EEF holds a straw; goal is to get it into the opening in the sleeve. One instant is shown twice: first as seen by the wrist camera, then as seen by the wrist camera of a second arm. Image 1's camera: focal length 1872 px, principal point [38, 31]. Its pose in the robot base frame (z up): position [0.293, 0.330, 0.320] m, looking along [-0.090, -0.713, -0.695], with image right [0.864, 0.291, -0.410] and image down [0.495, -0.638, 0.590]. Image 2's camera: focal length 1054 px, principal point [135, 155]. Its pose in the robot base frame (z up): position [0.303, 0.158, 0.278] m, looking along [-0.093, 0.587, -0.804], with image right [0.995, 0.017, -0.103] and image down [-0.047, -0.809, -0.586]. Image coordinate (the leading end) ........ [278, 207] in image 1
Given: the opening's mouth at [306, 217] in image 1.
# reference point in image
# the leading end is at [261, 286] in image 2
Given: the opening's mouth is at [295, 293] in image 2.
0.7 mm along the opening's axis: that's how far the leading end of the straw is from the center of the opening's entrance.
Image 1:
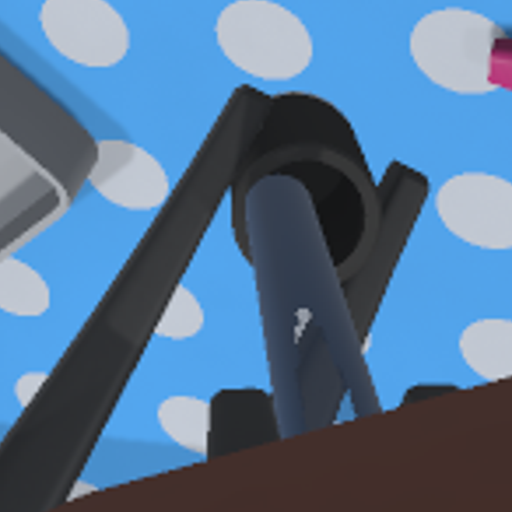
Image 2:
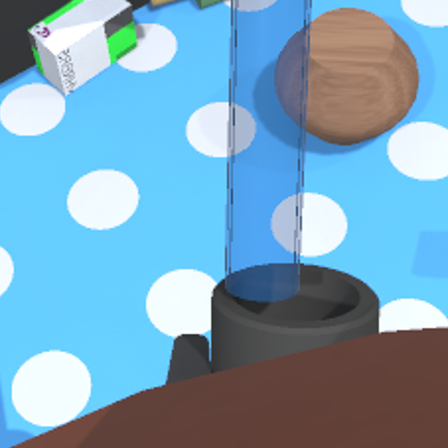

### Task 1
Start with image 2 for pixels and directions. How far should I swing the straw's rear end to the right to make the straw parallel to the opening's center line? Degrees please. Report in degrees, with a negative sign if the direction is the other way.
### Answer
0
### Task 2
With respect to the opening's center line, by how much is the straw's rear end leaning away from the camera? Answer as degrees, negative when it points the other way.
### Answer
1
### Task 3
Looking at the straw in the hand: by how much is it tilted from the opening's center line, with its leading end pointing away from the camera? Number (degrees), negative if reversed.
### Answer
-1
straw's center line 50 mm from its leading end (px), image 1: [313, 352]
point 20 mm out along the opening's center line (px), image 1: [317, 268]
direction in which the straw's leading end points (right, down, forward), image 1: [0.08, -0.10, 0.99]
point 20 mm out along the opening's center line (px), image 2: [303, 63]
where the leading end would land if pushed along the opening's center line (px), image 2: [261, 294]
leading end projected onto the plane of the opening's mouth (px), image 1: [278, 205]
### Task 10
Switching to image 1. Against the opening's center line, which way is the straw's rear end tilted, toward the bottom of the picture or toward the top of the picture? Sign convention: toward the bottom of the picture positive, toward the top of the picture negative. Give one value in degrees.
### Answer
-1
